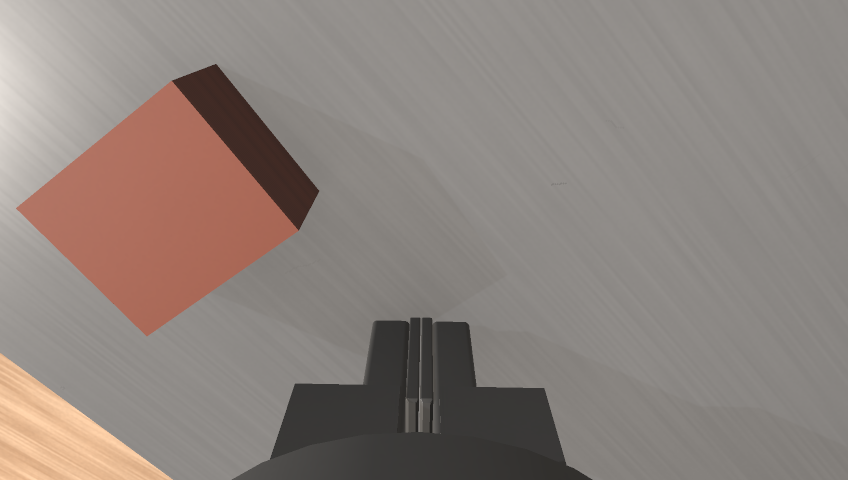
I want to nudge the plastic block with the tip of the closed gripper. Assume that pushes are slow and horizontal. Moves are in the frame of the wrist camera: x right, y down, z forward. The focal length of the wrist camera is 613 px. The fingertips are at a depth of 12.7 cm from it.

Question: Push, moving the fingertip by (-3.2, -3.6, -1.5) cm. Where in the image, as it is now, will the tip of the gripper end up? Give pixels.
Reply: (243, 169)

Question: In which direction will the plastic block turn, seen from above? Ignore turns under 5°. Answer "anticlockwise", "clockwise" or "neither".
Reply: anticlockwise
